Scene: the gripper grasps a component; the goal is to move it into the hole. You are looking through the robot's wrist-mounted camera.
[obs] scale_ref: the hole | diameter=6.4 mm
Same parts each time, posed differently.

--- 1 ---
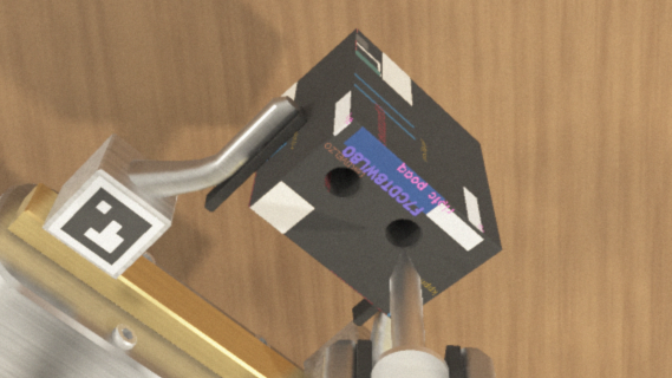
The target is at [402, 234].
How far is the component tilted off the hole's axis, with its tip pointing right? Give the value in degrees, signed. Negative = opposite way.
0
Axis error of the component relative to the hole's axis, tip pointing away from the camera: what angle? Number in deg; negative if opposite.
0
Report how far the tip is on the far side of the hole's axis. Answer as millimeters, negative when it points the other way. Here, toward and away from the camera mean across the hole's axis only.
0
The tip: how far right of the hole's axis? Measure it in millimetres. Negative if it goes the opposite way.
0

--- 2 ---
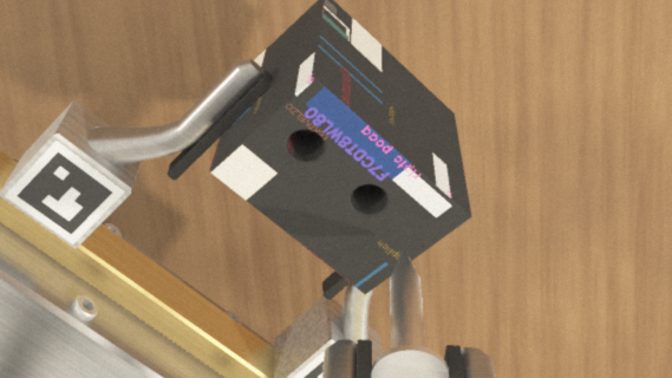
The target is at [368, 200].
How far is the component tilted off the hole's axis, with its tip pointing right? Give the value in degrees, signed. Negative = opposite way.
0
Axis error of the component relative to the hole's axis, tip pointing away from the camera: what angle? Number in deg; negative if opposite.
0
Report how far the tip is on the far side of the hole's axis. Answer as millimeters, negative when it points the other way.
8
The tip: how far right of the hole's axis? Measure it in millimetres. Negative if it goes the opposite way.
6

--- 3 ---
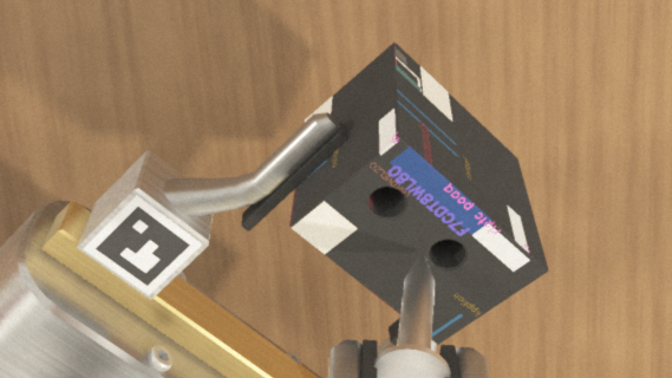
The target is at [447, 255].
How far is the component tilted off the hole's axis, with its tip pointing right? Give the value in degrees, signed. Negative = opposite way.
6
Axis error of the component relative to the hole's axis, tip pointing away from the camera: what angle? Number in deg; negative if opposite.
2
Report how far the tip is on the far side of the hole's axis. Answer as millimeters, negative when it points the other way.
-1
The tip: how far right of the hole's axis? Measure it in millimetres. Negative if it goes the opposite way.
-4

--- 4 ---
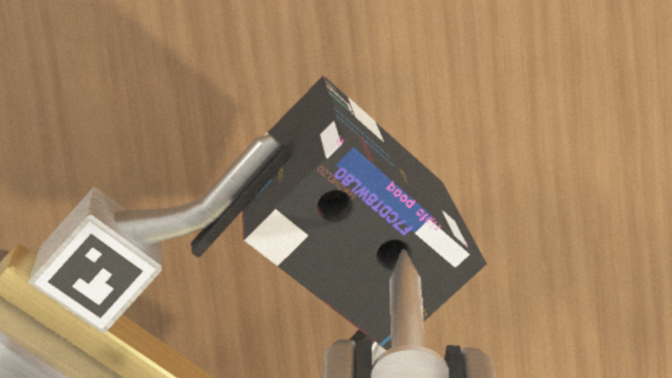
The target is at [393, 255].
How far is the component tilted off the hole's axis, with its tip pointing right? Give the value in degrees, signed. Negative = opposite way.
11
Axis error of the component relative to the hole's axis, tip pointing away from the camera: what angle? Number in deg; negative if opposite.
-6
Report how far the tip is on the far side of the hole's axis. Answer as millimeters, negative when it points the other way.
-5
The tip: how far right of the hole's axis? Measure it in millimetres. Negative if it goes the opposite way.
2

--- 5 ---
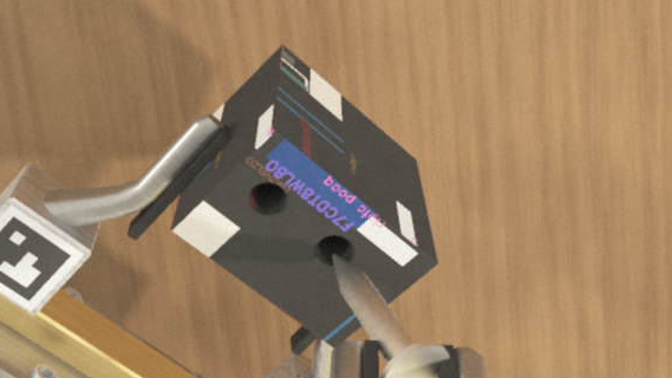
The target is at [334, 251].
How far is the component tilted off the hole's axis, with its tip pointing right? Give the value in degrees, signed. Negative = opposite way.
-24
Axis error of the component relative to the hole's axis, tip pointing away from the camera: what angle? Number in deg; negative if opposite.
-6
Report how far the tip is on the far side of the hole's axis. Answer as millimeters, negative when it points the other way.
0
